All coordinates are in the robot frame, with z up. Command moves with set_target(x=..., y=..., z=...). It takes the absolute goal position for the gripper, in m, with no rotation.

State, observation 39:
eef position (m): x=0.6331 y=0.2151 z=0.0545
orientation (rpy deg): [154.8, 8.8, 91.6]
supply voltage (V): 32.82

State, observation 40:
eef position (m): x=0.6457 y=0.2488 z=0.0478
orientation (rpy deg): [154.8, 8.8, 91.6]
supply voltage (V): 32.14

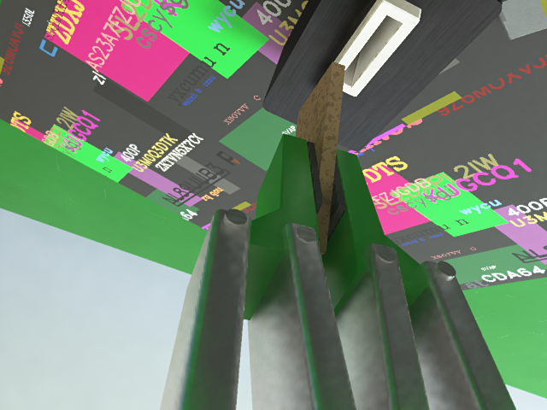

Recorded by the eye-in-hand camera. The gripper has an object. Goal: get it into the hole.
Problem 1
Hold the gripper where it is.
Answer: set_target(x=0.6457, y=0.2488, z=0.0478)
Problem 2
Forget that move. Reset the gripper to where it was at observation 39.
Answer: set_target(x=0.6331, y=0.2151, z=0.0545)
